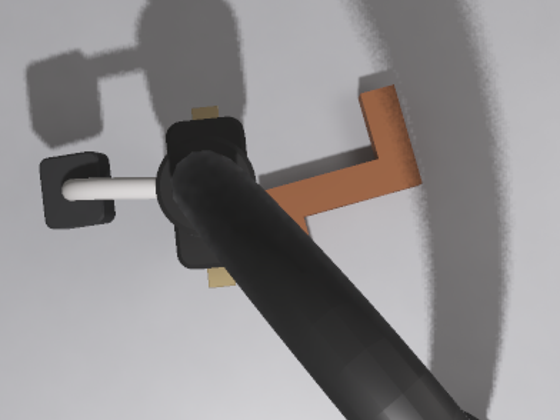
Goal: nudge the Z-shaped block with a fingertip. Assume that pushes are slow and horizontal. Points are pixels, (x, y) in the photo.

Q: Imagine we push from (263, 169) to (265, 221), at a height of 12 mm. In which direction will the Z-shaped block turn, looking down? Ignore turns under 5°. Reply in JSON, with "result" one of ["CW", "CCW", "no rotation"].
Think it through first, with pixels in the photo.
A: In the photo, it goes mostly down.
The center of mass is at (340, 188).
The push's line passes left of the center of mass.
Pushing down, left of the center of mass, turns it counterclockwise.
Answer: {"result": "CCW"}
